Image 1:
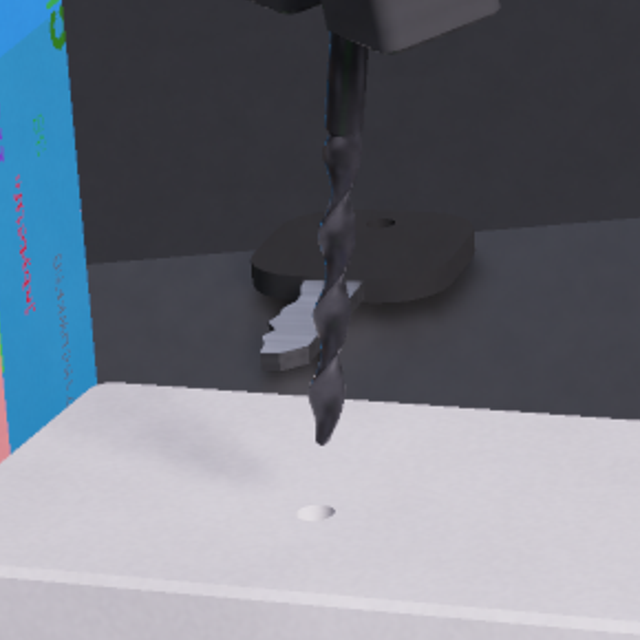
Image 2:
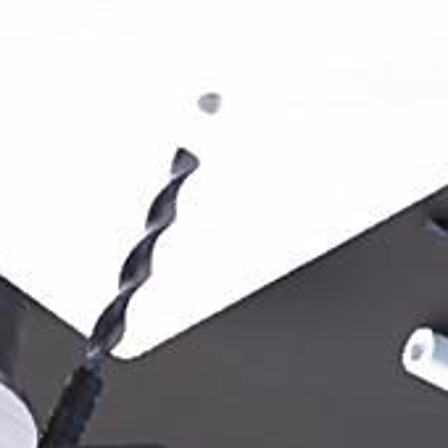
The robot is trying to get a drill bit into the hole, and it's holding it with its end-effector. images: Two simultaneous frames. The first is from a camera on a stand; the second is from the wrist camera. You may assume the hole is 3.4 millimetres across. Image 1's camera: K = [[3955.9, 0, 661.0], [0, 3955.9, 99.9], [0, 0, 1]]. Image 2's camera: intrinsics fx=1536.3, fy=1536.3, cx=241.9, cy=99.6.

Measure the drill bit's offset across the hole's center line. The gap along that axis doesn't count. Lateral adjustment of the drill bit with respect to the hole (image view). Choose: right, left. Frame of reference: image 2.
Right
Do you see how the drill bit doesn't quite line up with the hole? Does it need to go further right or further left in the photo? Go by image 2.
It needs to go further right.
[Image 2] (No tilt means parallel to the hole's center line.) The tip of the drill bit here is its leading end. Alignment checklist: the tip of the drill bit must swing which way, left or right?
left
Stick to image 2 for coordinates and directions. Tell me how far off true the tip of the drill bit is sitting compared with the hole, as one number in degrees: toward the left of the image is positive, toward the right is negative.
-15°
